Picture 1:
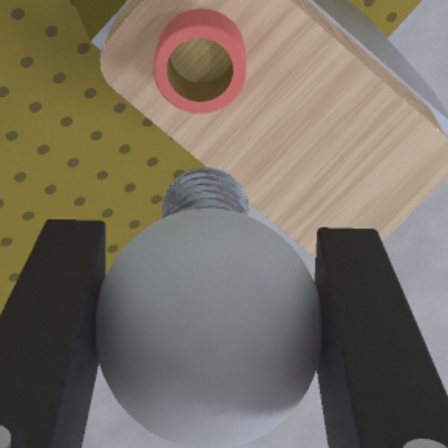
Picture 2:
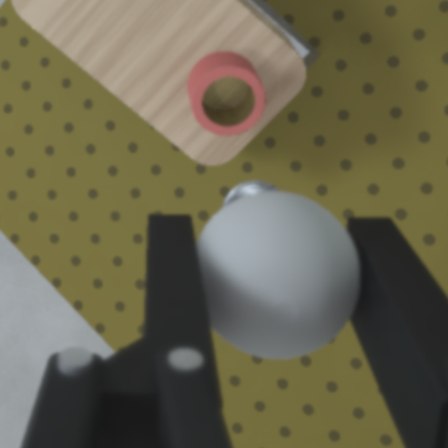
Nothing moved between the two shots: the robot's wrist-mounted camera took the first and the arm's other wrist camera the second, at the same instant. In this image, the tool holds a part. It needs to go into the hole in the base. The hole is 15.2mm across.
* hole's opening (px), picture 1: (199, 70)
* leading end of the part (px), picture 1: (205, 203)
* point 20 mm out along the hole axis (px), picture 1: (197, 99)
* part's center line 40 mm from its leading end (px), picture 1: (209, 366)
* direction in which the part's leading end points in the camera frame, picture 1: [0.00, -0.32, 0.95]
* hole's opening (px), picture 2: (228, 101)
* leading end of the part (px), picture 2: (254, 209)
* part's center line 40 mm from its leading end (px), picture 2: (280, 295)
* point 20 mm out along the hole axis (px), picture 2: (237, 127)
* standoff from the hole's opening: 6.96 cm
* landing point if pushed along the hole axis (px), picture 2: (220, 100)
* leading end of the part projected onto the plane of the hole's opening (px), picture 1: (210, 71)
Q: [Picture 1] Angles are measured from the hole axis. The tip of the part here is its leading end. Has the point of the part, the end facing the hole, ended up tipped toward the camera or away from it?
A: Toward the camera
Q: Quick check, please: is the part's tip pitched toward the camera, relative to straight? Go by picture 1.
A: Yes
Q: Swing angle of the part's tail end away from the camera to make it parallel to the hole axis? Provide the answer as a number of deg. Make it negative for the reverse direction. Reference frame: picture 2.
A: 5
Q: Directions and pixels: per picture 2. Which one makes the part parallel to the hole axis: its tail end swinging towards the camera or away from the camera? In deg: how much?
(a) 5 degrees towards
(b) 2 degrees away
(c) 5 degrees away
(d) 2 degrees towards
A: c
